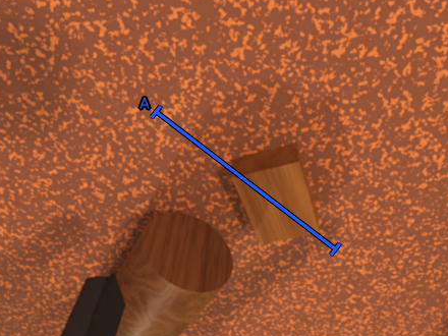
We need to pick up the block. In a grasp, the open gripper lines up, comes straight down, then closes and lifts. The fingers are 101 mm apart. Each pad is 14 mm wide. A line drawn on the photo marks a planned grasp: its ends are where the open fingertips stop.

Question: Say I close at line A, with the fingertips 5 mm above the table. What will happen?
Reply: It's held firmly, and lifts cleanly.
